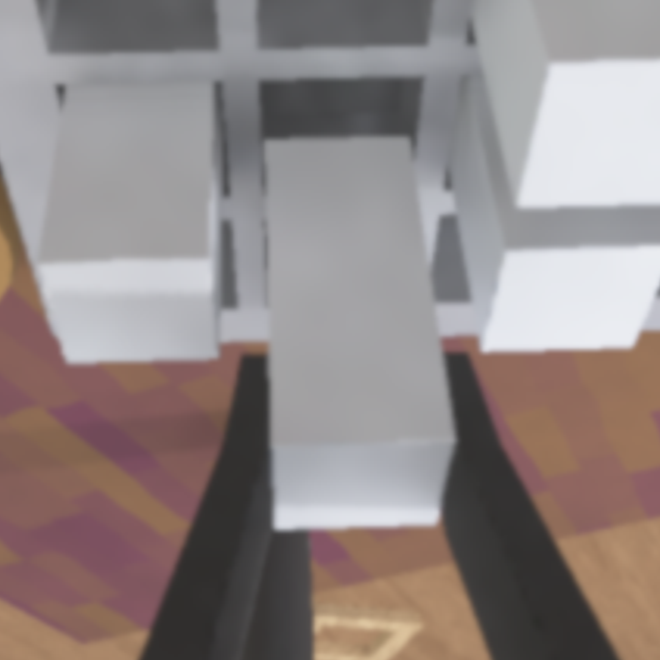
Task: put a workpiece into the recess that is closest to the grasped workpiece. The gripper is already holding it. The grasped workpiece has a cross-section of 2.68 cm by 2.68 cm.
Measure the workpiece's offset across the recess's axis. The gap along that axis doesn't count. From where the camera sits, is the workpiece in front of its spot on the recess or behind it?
behind
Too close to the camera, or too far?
Too far.
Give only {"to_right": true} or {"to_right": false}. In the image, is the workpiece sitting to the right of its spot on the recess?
{"to_right": false}
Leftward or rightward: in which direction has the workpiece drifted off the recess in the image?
Leftward
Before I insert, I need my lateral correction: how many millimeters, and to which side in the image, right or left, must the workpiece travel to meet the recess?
1.5 mm, right
